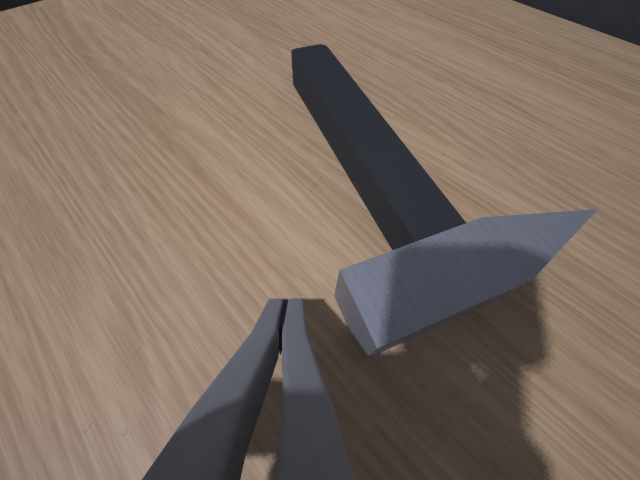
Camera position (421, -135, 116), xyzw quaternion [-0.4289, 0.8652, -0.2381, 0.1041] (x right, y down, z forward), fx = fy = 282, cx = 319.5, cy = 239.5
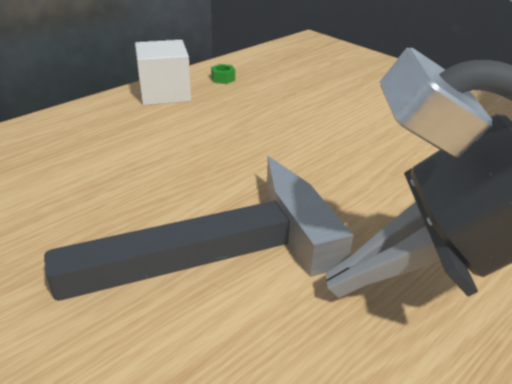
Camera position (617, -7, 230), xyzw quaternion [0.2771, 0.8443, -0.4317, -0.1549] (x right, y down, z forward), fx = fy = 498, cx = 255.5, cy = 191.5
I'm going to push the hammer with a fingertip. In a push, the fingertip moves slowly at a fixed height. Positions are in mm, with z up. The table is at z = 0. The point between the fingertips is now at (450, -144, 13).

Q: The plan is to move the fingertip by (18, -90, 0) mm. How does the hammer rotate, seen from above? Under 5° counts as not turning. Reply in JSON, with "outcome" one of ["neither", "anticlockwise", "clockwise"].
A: {"outcome": "clockwise"}

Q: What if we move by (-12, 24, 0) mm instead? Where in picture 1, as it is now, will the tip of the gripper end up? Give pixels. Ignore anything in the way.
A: (244, 385)

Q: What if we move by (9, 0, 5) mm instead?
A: (271, 290)
